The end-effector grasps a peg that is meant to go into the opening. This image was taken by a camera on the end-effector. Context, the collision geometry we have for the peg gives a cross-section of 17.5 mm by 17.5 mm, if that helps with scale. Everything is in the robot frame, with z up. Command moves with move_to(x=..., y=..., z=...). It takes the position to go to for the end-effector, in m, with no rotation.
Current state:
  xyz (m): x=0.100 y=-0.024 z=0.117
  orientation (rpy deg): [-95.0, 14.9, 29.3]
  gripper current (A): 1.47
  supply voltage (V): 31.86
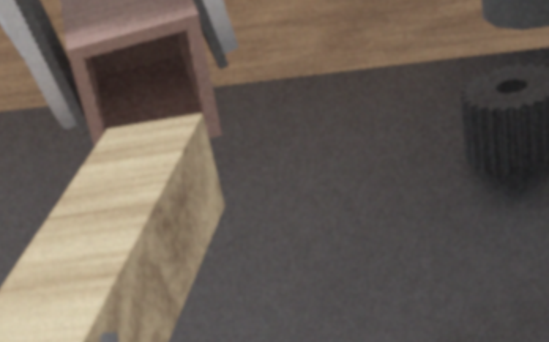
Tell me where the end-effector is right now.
x=0.100 y=-0.024 z=0.117
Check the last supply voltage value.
31.86 V
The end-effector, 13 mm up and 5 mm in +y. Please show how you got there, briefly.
Now at x=0.100 y=-0.024 z=0.117
Move by x=0.000 y=0.005 z=0.013
x: 0.100 + 0.000 = 0.100
y: -0.024 + 0.005 = -0.019
z: 0.117 + 0.013 = 0.130
Answer: move_to(x=0.100, y=-0.019, z=0.130)
